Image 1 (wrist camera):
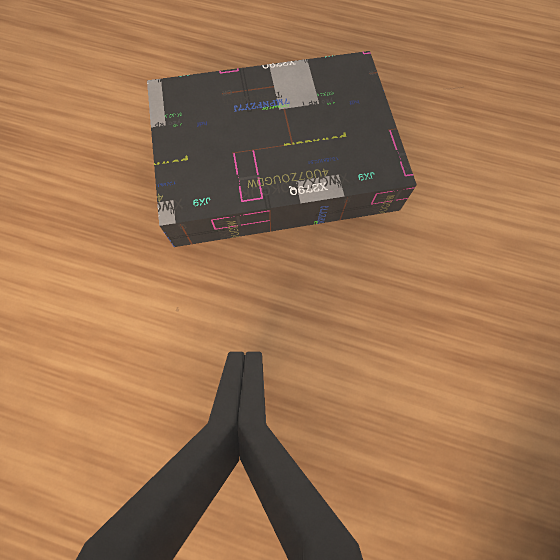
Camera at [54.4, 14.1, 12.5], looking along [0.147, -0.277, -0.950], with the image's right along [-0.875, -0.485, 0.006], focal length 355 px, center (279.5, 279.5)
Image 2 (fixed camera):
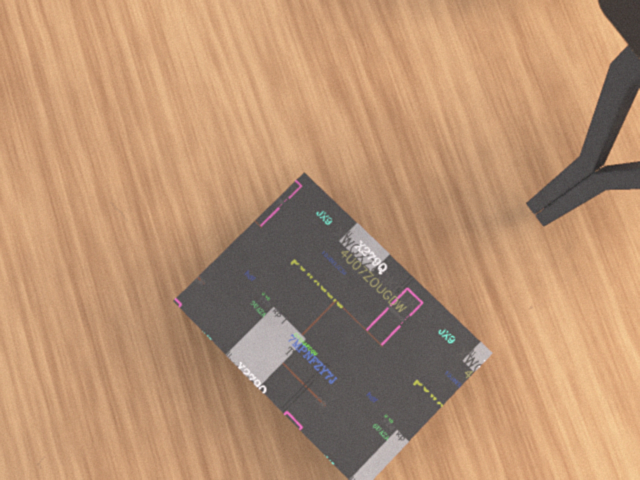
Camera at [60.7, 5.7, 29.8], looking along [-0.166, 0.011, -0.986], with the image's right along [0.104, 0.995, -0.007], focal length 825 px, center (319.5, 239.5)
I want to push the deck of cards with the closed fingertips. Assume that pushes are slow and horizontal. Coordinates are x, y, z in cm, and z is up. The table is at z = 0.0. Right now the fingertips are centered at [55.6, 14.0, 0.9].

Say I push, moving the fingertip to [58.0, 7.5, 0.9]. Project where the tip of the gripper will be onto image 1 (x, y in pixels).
[278, 183]

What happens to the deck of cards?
It slides along with almost no turn.
